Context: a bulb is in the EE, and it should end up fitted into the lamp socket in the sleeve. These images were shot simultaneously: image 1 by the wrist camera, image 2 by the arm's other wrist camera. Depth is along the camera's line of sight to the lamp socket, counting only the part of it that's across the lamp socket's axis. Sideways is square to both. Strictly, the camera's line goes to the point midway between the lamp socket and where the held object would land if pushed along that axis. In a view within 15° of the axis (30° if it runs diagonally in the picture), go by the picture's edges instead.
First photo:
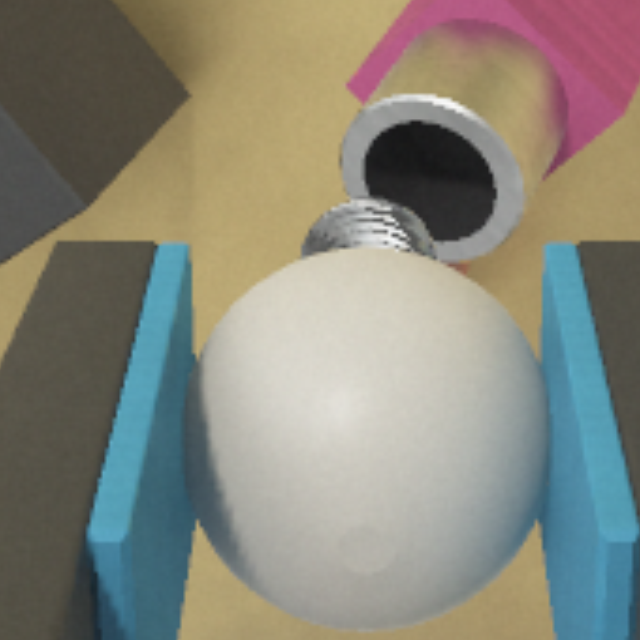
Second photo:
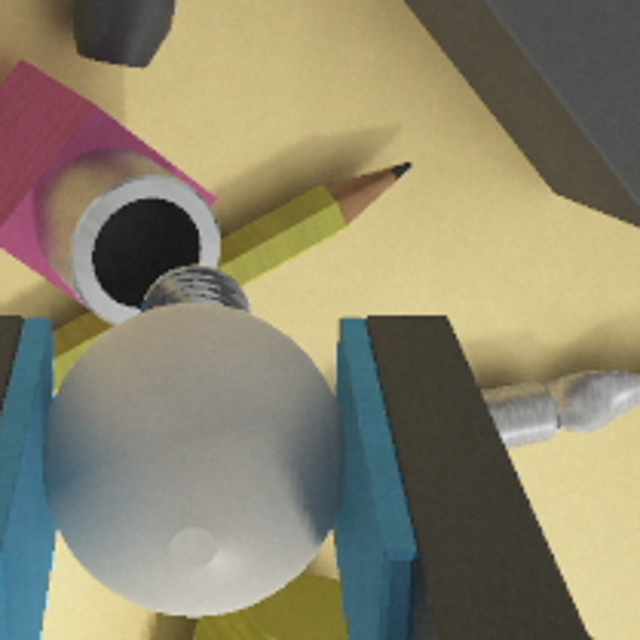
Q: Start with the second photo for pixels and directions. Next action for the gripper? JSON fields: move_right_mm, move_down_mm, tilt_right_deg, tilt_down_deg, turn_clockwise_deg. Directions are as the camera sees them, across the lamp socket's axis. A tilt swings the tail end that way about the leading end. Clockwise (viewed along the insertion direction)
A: {"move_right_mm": -0.1, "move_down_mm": -2.2, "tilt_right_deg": 20, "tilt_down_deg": -8, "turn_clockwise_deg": 0}
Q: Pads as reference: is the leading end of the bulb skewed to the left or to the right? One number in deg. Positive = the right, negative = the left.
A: 0
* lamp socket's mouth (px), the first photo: (428, 182)
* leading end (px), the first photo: (368, 256)
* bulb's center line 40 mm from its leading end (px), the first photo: (366, 541)
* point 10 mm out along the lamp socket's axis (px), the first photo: (392, 240)
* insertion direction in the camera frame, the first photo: [0.35, -0.45, 0.82]
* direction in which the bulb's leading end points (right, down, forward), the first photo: [0.00, -0.35, 0.94]
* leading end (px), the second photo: (195, 313)
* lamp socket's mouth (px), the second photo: (147, 253)
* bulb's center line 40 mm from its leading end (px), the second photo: (193, 541)
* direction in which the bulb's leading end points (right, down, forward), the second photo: [0.00, -0.35, 0.94]
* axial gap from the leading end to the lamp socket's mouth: 16 mm
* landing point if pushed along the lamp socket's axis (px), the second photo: (148, 271)
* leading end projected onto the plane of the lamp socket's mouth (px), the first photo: (428, 162)
